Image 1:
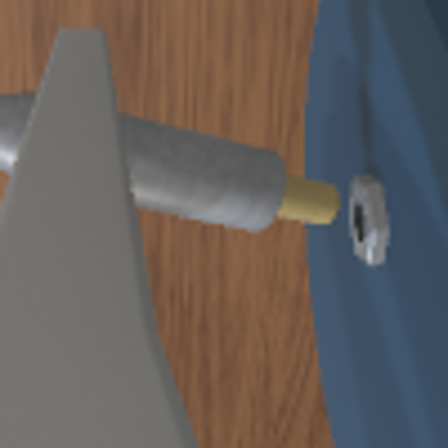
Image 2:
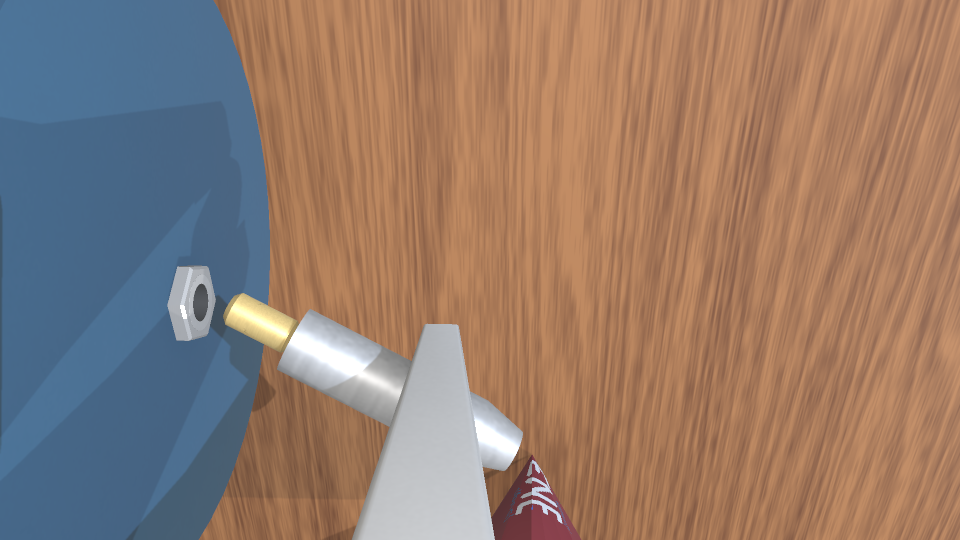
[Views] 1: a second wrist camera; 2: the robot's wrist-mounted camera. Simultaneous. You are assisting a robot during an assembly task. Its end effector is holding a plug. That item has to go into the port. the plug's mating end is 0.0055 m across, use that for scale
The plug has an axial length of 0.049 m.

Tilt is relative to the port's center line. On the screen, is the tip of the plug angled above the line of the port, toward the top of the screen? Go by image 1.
No
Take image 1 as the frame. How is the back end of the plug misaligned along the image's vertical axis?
Tilted up
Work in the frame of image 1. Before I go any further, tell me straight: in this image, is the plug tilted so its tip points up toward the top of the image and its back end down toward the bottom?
No
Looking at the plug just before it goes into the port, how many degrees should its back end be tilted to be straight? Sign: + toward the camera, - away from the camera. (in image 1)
-24°
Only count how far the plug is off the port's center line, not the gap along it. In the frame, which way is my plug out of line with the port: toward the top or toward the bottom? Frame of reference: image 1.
top
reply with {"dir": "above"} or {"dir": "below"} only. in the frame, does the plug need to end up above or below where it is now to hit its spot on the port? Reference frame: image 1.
{"dir": "below"}
